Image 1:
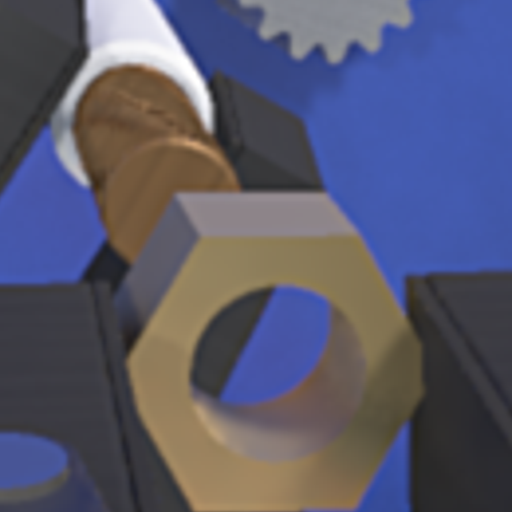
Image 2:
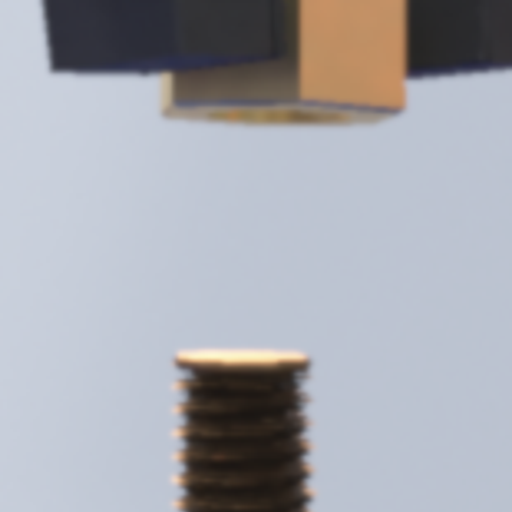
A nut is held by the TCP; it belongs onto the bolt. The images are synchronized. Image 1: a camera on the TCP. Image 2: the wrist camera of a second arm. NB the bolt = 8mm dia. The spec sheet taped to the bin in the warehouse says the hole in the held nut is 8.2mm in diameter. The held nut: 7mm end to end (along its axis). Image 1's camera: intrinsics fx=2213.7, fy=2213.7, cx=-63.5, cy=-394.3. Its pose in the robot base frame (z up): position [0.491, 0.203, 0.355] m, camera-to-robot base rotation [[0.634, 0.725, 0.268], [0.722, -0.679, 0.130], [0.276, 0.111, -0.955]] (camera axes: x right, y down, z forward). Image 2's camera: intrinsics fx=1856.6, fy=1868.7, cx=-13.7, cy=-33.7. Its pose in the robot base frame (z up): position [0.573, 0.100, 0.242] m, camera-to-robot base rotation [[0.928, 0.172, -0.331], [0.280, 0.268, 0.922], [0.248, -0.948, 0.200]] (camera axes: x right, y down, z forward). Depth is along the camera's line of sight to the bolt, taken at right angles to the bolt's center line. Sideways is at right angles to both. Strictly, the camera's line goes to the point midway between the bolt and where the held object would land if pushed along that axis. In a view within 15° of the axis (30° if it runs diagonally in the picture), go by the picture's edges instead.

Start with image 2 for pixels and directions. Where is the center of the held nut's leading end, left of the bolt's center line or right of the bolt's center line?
Right
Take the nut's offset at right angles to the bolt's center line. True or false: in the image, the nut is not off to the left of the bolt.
True
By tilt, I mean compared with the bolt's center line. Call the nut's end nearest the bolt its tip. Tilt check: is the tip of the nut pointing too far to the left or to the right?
left
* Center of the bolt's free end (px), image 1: (171, 208)
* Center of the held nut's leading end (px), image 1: (246, 320)
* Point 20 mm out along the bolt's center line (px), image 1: (233, 343)
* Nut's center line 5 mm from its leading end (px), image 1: (269, 359)
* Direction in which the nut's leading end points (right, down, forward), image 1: [-0.07, -0.04, 1.00]
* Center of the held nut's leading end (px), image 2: (278, 116)
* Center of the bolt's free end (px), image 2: (241, 356)
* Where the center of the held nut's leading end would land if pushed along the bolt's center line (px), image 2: (283, 356)
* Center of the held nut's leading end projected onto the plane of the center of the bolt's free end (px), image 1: (204, 234)
